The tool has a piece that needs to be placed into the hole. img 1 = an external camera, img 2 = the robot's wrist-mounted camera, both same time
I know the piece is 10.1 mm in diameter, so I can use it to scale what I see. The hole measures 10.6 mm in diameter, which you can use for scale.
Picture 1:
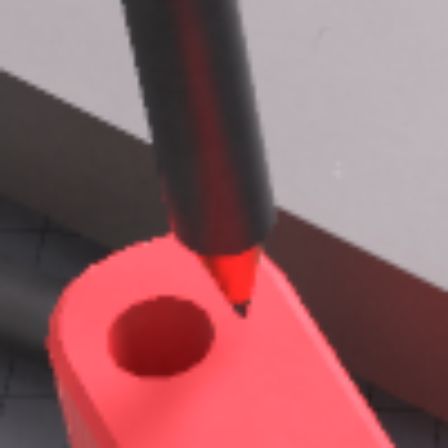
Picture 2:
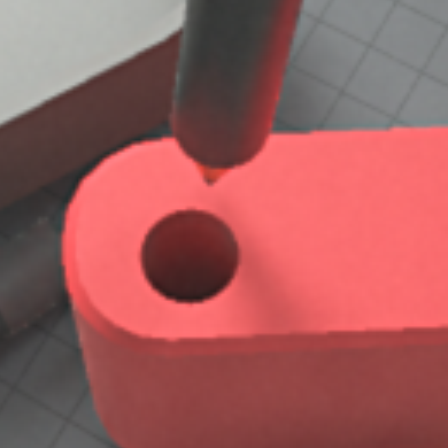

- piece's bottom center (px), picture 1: (242, 314)
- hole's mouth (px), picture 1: (160, 337)
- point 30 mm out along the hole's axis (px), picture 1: (118, 130)
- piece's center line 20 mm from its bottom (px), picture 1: (218, 192)
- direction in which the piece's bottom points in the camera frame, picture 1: [-0.01, 0.59, 0.81]
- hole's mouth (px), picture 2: (189, 255)
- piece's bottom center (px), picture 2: (209, 181)
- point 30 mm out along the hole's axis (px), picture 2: (182, 140)
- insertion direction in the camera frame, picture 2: [0.00, 0.53, 0.85]
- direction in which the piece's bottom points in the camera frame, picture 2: [-0.08, 0.50, 0.86]
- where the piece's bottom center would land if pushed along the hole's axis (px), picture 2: (209, 186)
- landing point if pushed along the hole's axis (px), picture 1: (244, 323)
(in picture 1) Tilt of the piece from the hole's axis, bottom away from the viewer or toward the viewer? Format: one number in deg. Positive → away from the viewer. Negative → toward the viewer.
5
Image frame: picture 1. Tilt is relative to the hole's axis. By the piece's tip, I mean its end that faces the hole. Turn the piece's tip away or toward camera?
toward
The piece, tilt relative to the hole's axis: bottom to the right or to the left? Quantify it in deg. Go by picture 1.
1° right
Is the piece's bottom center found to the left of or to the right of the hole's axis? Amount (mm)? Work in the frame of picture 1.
8.2 mm right
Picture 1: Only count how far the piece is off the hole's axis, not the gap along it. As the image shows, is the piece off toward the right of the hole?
Yes
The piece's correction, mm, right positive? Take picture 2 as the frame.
-2.5 mm
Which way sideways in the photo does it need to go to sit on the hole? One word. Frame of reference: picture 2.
left
